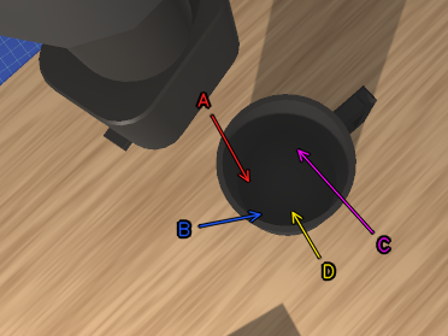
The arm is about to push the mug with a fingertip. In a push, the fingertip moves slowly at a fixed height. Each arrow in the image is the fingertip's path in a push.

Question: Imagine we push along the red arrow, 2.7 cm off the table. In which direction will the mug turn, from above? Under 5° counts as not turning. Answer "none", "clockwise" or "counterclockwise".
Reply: counterclockwise
